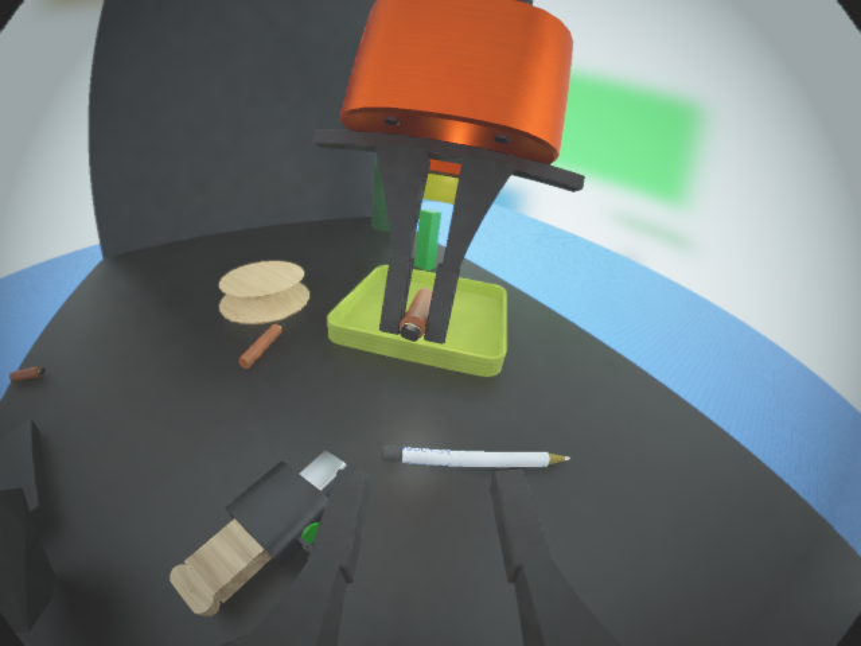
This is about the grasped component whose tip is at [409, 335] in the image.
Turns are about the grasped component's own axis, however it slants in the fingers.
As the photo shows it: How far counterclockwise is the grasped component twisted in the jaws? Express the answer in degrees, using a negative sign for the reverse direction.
-9
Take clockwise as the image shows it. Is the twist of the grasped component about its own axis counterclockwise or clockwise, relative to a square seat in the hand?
Clockwise
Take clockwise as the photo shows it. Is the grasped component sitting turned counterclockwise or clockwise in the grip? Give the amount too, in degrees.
Clockwise, 9°
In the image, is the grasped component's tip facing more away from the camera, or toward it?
Toward
